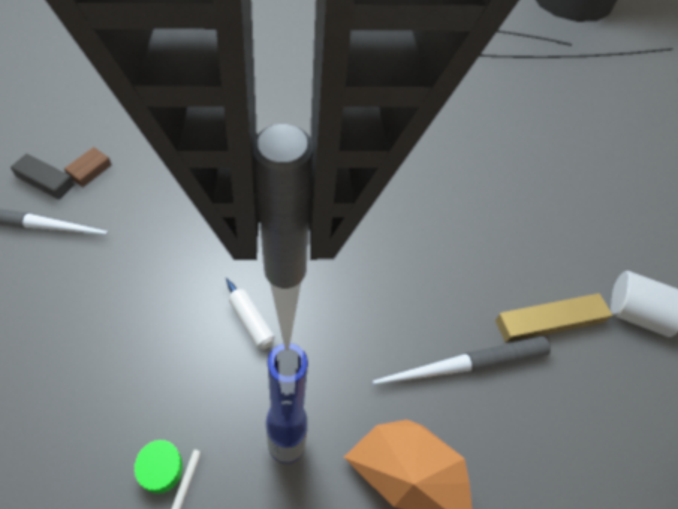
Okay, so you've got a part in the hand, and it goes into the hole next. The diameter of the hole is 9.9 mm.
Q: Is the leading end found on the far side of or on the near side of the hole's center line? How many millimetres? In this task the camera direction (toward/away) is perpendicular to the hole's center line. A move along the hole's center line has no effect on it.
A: 1 mm to the near side

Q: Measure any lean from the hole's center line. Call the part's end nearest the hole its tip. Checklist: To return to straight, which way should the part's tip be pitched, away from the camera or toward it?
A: The tip should be pitched 3° toward the camera.

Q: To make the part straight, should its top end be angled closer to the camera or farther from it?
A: It should be angled farther from the camera.

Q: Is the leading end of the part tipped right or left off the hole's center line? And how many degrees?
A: 1° right

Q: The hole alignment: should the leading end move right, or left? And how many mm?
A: 0 mm

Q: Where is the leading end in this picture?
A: (286, 347)

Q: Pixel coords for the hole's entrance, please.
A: (287, 362)

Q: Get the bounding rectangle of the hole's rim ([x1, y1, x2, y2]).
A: [273, 348, 301, 376]

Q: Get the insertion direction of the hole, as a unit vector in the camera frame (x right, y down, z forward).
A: [-0.02, 0.63, 0.78]

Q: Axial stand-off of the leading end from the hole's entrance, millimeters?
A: 15 mm

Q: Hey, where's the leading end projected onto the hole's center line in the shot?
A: (288, 345)

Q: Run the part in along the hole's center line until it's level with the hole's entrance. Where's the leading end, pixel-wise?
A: (286, 363)
